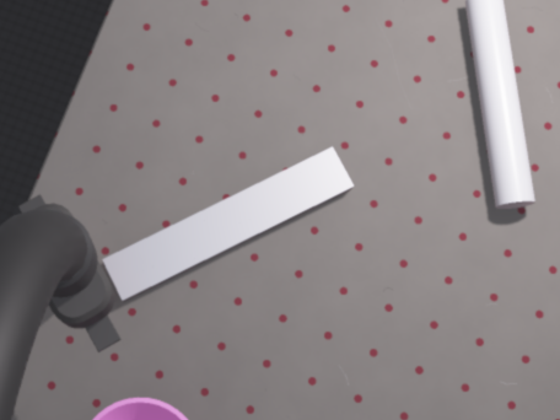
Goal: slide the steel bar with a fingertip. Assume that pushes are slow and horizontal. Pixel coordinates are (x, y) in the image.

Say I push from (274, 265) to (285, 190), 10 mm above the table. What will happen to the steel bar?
It slides, and turns counterclockwise by about 15° (seen from above).

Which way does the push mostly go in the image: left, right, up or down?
up
